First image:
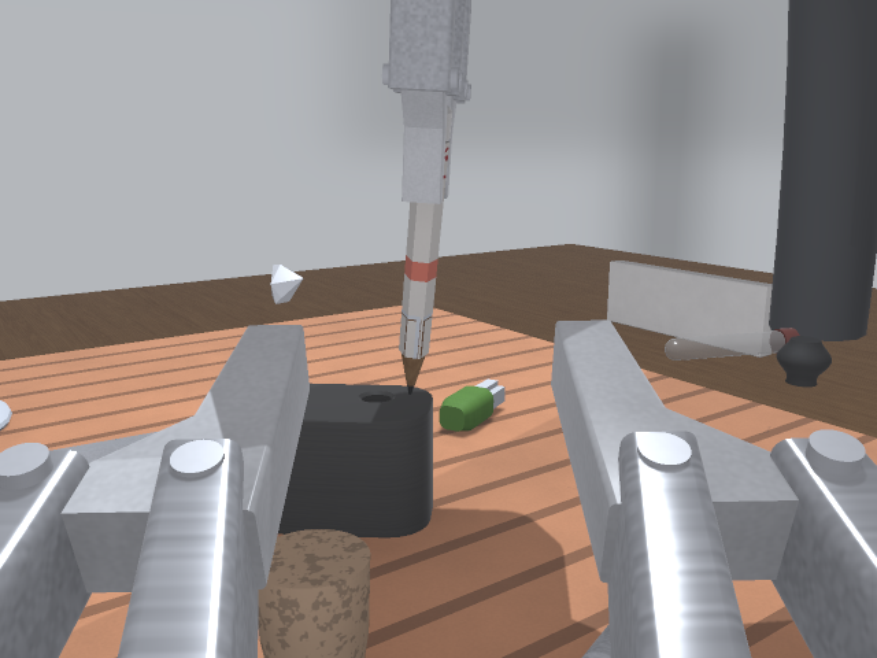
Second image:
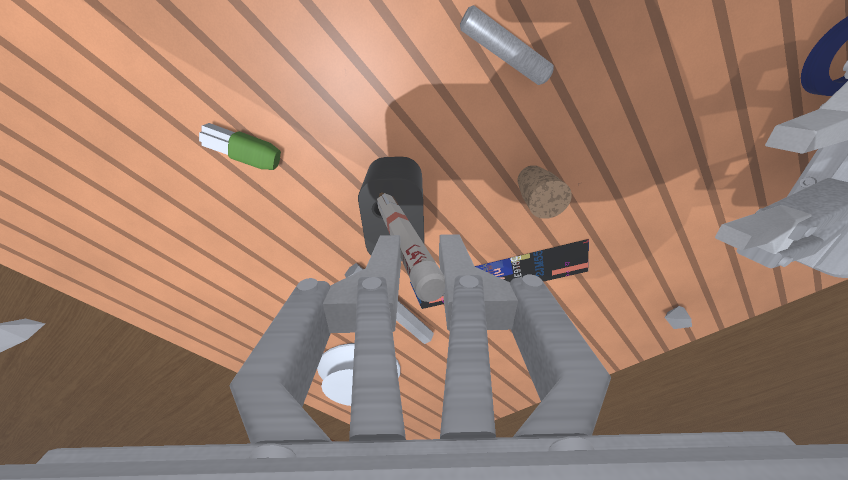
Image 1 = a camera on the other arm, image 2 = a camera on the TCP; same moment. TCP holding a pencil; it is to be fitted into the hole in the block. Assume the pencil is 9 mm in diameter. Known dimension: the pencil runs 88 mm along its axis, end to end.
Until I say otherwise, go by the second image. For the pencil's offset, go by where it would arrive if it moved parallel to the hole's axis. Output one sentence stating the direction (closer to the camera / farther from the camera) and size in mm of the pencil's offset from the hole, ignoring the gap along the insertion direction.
The pencil is 10 mm closer to the camera.

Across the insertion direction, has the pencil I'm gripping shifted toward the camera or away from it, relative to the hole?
It has shifted toward the camera.

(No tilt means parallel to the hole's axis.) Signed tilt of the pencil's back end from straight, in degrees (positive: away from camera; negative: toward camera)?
-11°

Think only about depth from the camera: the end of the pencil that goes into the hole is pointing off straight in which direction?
Away from the camera

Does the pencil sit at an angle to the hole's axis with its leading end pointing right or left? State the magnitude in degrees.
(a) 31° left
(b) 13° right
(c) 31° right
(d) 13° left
d
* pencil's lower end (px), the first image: [410, 393]
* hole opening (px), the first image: [376, 396]
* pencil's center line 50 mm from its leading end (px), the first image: [423, 243]
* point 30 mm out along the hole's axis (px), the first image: [374, 300]
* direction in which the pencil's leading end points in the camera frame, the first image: [-0.09, 0.86, 0.49]
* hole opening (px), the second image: [382, 209]
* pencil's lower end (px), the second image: [380, 192]
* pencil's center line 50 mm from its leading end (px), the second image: [401, 231]
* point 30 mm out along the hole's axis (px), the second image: [375, 240]
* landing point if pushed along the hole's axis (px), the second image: [380, 191]
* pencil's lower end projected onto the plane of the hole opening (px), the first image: [410, 397]
